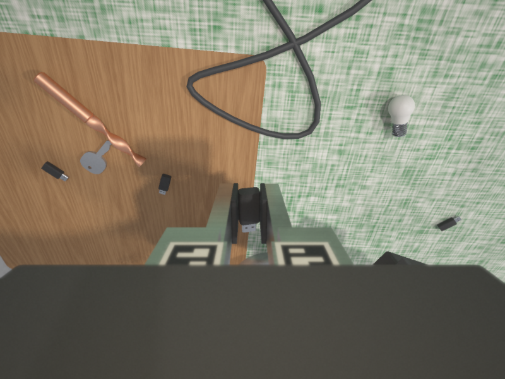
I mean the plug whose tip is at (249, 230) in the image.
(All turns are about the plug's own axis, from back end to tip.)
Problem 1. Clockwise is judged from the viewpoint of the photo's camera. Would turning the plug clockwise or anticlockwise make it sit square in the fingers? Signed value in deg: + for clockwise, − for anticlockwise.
11
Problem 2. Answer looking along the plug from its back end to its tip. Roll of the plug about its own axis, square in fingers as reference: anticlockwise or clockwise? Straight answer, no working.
anticlockwise
